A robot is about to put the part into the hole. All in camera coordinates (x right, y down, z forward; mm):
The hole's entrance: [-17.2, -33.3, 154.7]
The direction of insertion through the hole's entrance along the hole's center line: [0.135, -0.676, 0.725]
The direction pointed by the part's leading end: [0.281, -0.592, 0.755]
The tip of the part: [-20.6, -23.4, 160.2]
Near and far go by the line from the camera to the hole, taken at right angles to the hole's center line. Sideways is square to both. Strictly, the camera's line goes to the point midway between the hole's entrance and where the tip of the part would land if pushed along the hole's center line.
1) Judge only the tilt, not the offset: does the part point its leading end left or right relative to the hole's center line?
Right
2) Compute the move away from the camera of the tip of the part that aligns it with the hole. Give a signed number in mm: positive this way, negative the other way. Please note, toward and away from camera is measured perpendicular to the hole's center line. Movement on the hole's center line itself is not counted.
-11.3
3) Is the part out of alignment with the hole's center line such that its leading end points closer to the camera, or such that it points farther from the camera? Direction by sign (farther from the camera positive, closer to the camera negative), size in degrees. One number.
1
